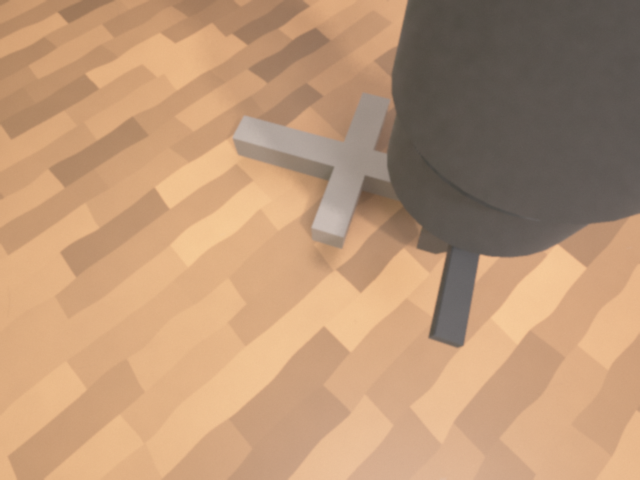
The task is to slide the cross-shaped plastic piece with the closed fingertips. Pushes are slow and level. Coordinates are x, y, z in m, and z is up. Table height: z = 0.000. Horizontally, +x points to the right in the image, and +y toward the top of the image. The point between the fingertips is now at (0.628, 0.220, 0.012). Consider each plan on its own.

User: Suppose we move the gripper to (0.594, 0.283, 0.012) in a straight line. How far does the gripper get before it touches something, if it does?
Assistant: About 0.037 m

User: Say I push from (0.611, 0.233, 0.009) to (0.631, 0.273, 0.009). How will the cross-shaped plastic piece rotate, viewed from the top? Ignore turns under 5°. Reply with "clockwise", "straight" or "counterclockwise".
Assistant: counterclockwise

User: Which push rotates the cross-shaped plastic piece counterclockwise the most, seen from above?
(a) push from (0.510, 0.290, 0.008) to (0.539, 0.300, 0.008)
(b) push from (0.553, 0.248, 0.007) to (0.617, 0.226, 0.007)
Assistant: (b)

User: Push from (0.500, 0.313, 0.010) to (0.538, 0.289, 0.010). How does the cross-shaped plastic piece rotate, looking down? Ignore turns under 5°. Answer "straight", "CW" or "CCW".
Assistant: straight

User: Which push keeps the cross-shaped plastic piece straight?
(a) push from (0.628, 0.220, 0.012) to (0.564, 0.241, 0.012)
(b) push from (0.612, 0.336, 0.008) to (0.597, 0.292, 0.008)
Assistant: (b)

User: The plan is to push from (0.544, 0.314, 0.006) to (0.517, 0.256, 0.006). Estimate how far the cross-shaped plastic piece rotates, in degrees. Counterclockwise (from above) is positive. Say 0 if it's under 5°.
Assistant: 33

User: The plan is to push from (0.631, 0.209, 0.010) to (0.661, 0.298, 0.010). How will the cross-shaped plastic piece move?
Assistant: It slides, and turns counterclockwise by about 40° (seen from above).

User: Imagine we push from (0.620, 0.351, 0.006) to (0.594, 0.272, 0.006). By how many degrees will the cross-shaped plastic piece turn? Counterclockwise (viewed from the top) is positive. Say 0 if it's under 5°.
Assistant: 0

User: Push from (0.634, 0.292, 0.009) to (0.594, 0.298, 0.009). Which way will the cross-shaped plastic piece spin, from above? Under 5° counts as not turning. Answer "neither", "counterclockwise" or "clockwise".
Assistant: counterclockwise

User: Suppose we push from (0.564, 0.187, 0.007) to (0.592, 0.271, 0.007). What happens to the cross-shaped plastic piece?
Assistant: It slides along with almost no turn.

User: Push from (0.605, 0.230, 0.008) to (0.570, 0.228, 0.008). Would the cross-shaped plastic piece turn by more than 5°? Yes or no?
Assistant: Yes

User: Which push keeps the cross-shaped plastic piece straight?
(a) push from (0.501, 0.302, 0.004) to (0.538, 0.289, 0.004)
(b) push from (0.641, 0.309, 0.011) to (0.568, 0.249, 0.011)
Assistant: (a)

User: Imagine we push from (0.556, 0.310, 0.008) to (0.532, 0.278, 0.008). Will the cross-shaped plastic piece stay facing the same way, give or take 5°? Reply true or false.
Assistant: false

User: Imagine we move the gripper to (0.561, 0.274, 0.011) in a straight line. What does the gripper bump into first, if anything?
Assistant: The cross-shaped plastic piece
